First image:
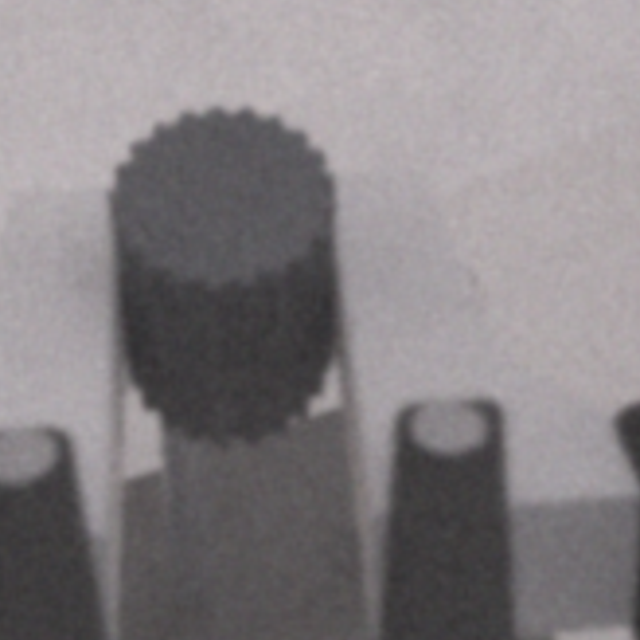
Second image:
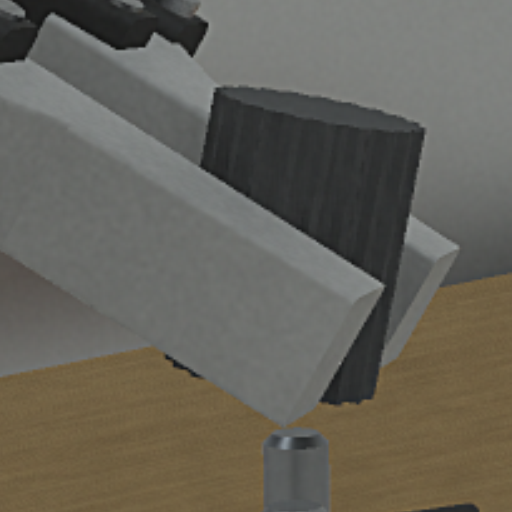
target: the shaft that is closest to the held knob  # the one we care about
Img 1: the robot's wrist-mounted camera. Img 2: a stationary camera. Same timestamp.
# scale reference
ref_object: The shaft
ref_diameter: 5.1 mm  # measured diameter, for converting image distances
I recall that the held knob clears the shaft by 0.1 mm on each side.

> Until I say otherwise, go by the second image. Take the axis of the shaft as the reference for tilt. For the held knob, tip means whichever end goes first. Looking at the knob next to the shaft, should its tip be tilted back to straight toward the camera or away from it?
Its tip should be tilted back toward the camera.

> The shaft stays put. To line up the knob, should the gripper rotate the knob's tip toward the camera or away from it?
Rotate the tip 2° toward the camera.

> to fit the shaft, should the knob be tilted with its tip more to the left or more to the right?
right

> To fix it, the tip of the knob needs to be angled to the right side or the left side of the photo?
It needs to be angled to the right side.

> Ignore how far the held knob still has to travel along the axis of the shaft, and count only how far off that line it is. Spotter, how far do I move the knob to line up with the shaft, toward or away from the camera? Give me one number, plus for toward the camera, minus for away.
-3 mm

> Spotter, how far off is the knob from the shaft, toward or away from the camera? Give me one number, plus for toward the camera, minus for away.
+3 mm

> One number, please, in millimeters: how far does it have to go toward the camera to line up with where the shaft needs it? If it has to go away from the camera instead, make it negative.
-3 mm

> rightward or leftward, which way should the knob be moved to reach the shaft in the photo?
rightward
